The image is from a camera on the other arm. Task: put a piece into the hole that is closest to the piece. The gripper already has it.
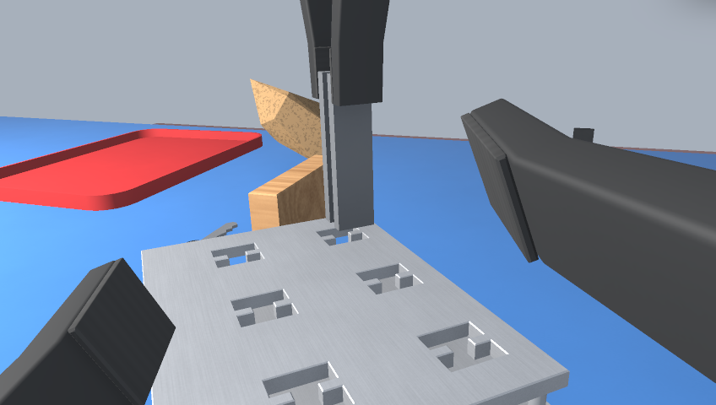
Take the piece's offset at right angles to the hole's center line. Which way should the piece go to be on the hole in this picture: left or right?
left
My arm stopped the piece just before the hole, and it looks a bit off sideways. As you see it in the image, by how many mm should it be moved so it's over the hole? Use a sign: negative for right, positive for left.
+4 mm
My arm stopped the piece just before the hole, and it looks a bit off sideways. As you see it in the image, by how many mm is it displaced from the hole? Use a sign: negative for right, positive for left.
-4 mm
